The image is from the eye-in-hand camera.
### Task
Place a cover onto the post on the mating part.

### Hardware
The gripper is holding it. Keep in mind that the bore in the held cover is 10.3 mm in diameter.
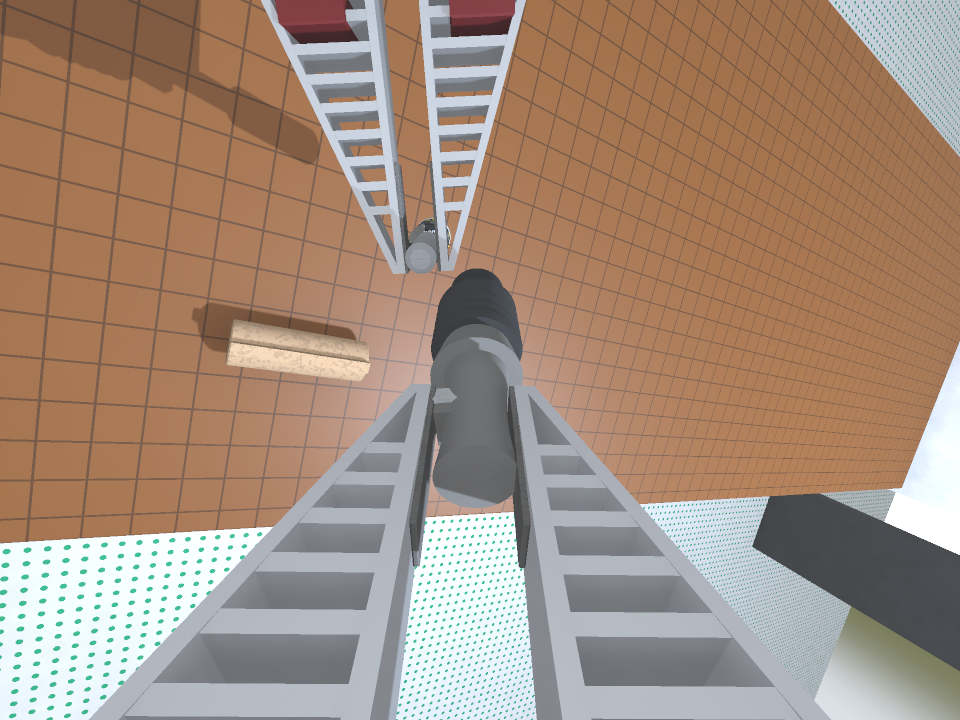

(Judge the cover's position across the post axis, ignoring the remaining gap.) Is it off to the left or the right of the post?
right

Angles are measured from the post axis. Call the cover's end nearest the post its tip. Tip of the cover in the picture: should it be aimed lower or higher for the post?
lower

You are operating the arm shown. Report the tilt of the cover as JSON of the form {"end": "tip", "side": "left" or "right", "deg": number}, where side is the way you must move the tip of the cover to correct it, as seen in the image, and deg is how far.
{"end": "tip", "side": "left", "deg": 2}

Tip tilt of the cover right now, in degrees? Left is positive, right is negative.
-2°

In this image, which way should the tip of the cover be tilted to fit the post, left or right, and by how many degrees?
Left, 2 degrees

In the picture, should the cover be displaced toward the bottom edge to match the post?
No
